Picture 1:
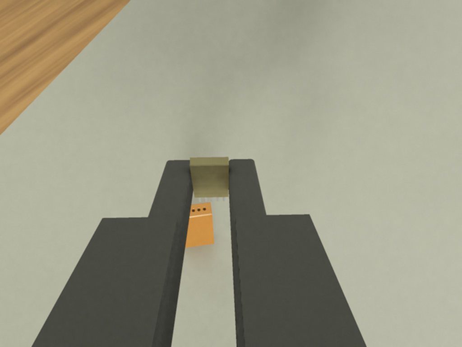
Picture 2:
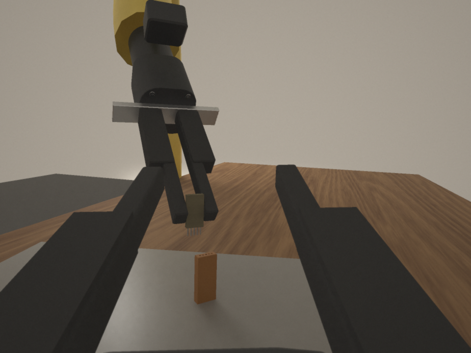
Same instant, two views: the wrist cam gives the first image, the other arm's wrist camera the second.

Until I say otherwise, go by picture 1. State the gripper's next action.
Twist the held connector 7° counterclockwise, as seen from its rear end. Move the held connector 9 mm left and 4 mm farther from the camera. Then guide it straight in.
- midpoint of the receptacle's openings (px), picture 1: [193, 210]
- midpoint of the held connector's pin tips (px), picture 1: [212, 200]
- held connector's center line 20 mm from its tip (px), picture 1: [210, 177]
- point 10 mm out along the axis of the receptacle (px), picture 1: [191, 200]
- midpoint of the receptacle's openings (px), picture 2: [205, 254]
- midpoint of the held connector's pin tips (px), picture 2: [194, 235]
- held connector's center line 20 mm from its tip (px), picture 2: [194, 210]
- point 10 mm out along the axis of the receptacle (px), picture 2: [206, 242]
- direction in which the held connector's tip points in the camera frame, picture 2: [-0.03, 0.99, 0.15]
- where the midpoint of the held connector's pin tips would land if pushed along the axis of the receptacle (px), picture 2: [193, 254]
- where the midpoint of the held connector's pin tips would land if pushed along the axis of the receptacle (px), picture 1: [213, 215]
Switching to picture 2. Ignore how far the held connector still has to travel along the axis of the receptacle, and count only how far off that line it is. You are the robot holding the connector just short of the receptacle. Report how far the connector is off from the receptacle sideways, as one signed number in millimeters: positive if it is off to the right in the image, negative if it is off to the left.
-9 mm
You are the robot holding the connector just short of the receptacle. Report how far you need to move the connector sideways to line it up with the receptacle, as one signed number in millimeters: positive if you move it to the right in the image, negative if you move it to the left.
+9 mm
